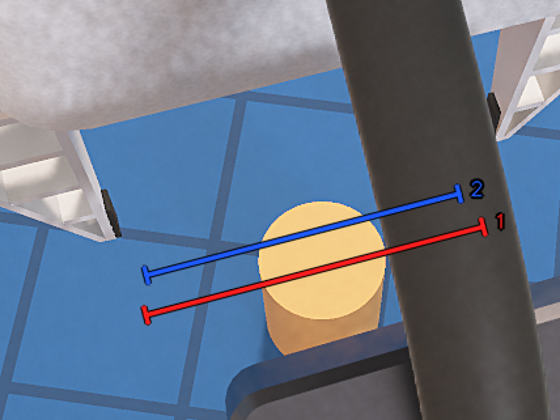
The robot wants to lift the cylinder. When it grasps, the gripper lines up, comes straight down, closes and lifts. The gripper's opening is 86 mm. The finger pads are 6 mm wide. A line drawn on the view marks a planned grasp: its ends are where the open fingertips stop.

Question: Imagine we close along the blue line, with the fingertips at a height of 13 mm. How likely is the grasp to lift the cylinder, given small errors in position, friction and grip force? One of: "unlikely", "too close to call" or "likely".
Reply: unlikely
